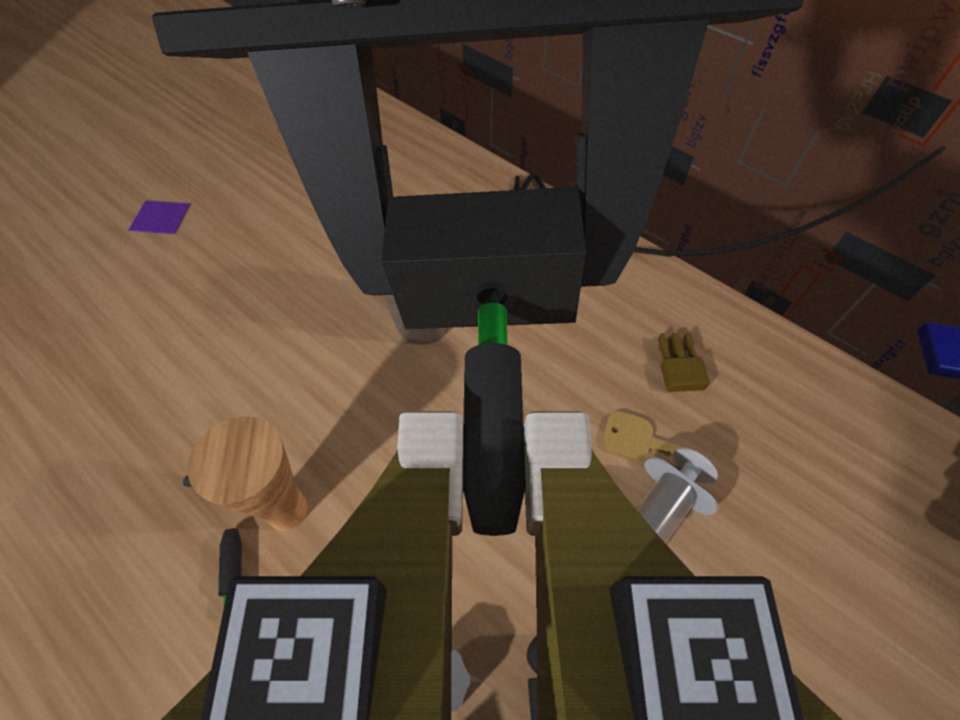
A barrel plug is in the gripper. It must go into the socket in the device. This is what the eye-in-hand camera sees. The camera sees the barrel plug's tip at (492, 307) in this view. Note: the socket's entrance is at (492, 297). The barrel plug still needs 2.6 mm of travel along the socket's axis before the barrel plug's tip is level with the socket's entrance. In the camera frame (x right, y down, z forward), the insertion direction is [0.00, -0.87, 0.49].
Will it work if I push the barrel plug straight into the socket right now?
Yes. It's lined up and straight, so slide it straight in.
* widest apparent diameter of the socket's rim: 31 px
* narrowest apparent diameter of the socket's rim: 18 px
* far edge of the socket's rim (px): (492, 306)
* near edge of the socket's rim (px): (492, 287)
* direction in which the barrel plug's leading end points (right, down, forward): [0.00, -0.87, 0.49]
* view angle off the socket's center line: 54 degrees
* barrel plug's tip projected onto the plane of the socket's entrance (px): (492, 296)
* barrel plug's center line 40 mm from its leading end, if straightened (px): (494, 518)
